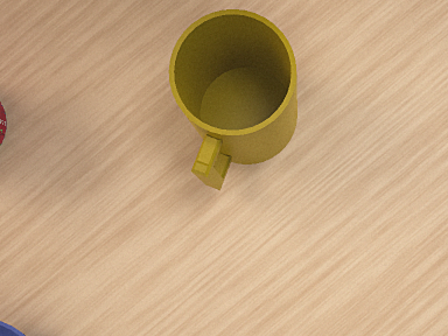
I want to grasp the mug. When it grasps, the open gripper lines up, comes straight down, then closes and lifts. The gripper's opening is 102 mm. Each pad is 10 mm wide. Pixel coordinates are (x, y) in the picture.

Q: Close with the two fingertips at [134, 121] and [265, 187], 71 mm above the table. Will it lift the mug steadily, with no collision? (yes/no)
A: yes
